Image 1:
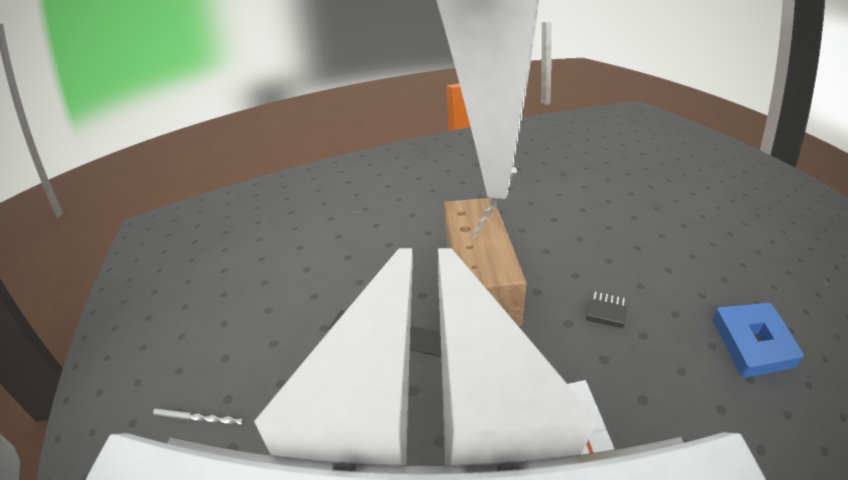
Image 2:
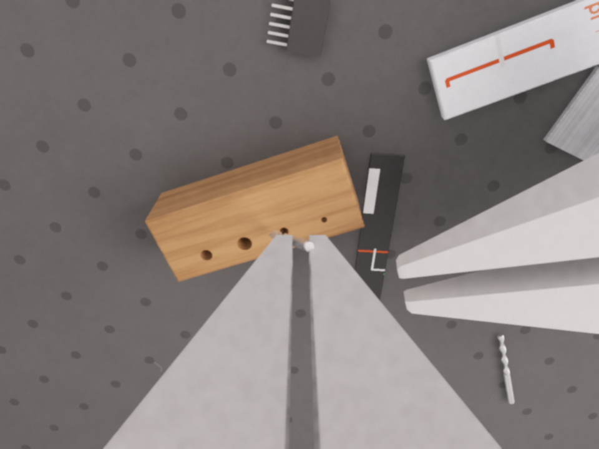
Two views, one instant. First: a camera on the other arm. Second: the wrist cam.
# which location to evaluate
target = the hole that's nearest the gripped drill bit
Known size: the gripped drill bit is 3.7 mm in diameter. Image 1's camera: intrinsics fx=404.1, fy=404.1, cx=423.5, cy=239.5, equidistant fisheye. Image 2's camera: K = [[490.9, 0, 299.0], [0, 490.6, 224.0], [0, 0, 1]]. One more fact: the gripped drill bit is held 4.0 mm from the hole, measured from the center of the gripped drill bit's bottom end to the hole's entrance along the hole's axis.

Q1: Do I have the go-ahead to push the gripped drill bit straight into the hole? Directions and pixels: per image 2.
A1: No. Swing the gripped drill bit's back end 13° left and 26° away from the camera, pivoting on its leading end. Shift the gripped drill bit 4.8 mm right and 0.8 mm away from the camera. Then push it straight in.
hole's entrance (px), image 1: (469, 246)
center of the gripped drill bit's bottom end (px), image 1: (473, 236)
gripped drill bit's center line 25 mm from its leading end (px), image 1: (489, 209)
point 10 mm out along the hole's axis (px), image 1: (469, 231)
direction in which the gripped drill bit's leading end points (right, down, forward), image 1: [-0.24, 0.54, 0.80]
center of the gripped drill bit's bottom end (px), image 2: (272, 233)
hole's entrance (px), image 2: (283, 231)
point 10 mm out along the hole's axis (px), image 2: (283, 243)
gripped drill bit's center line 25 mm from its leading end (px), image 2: (286, 238)
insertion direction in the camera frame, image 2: [0.00, -0.47, 0.88]
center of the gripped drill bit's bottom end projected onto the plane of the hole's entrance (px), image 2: (273, 229)
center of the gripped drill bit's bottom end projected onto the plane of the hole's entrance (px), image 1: (473, 242)

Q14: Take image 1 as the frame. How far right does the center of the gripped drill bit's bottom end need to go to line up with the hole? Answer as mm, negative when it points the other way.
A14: -2.2

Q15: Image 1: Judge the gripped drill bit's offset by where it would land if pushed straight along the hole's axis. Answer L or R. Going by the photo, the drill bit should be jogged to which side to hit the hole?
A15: L

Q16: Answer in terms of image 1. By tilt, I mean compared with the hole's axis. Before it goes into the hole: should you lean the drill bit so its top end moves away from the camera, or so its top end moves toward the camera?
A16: away

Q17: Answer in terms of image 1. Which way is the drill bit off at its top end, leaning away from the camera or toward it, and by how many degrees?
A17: Toward the camera, 21°
